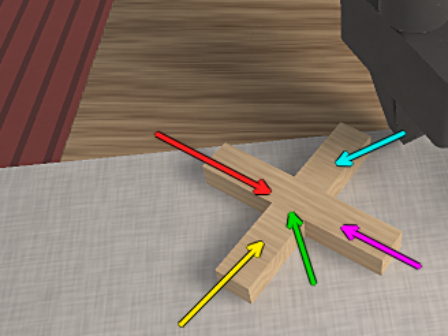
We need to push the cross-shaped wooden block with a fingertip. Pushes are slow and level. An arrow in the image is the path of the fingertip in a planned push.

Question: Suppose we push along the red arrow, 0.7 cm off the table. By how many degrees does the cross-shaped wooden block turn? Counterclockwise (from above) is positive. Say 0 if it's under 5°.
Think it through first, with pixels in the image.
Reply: The push goes from (157, 134) to (268, 191).
In the image, it goes mostly right.
The center of mass is at (299, 206).
The push's line passes through the center of mass.
Pushing right, through the center of mass, slides it with almost no turn.
Answer: 0
